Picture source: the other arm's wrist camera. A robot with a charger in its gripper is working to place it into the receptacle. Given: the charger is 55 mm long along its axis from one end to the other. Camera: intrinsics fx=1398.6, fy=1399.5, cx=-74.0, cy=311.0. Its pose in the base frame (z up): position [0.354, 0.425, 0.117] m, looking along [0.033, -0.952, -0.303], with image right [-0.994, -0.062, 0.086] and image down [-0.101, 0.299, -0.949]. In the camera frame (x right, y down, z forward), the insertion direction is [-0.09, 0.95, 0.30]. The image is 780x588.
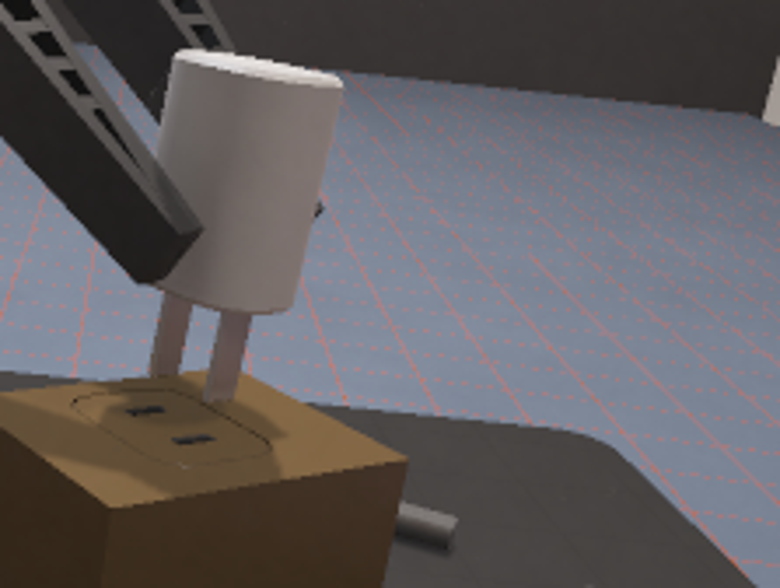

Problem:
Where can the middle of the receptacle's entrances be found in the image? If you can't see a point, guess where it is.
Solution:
(169, 424)
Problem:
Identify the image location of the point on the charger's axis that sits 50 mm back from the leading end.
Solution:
(252, 93)
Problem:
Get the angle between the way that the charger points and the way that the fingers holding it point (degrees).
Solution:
56°
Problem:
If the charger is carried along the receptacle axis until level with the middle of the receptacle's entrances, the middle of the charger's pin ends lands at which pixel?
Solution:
(186, 410)
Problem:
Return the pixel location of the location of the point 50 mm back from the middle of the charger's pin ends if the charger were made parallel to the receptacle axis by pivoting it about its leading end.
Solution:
(235, 92)
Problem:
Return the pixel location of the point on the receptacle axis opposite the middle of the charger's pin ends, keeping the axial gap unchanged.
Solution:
(172, 401)
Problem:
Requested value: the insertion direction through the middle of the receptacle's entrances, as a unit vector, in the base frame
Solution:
[0.00, 0.00, -1.00]
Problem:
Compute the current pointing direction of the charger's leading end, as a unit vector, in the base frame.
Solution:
[0.06, 0.04, -1.00]
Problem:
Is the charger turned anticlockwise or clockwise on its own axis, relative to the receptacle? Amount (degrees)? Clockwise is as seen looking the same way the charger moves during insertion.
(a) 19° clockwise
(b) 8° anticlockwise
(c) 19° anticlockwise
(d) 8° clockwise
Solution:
b
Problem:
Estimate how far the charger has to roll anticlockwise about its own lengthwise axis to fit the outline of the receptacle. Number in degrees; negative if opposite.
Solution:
-8
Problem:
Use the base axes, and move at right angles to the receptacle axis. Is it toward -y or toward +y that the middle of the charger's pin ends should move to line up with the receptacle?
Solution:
+y
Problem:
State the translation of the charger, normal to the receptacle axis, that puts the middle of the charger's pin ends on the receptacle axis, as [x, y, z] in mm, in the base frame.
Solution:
[3.6, 7.5, 0.0]
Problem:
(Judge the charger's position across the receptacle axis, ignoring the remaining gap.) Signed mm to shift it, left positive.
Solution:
2 mm
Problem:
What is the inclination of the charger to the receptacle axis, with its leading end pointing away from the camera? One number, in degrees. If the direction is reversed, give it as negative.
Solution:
-3
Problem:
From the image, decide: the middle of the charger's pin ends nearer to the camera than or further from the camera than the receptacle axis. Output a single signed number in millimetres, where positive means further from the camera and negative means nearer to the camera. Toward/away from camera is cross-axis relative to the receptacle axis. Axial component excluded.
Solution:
+8
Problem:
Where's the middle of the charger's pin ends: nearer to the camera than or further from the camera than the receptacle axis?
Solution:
further
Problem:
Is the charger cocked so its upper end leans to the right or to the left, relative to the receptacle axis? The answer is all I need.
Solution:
right
